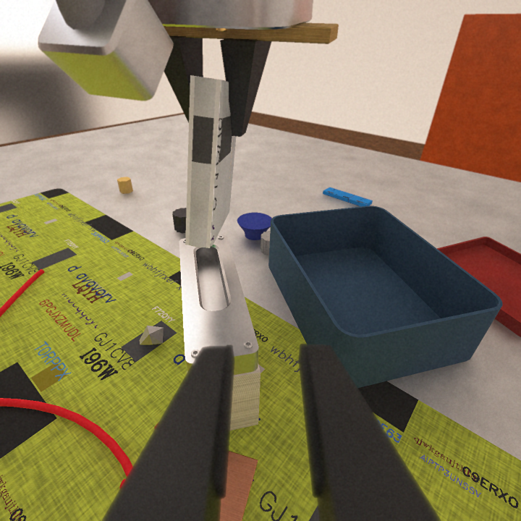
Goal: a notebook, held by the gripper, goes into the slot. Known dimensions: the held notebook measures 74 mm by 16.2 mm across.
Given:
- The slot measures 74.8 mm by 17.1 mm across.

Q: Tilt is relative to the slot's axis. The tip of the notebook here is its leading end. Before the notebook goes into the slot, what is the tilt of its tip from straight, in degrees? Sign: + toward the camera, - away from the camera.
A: +7°
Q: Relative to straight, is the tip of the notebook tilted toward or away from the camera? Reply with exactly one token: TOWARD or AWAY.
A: TOWARD
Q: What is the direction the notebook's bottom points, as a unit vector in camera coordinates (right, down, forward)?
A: [-0.13, 0.89, 0.44]
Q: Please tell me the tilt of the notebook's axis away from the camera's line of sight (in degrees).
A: 68°
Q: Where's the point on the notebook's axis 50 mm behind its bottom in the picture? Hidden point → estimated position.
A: (215, 148)
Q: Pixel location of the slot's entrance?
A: (210, 272)
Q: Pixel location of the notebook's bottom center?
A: (210, 224)
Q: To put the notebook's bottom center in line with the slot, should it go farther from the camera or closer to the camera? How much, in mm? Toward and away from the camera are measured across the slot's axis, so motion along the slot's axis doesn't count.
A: closer, 8.0 mm
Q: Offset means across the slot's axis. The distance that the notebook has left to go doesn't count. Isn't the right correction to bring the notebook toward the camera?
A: Yes
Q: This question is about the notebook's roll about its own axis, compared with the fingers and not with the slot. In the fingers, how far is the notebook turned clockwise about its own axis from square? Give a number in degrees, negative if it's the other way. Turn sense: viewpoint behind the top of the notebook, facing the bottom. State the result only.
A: -16
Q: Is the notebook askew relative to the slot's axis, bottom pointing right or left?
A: left
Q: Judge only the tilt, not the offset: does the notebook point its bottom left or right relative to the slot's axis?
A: left
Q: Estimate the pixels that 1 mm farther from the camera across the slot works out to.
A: 0.8
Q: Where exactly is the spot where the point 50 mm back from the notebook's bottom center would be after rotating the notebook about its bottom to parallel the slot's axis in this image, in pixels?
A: (205, 149)
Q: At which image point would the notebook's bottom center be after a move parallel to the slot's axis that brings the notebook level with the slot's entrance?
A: (213, 266)
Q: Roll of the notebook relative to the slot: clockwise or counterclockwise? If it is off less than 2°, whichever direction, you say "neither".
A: clockwise
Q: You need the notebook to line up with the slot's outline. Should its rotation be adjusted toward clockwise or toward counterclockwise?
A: It should be adjusted toward counterclockwise.
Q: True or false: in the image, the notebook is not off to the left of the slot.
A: True
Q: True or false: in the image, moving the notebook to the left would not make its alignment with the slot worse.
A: True
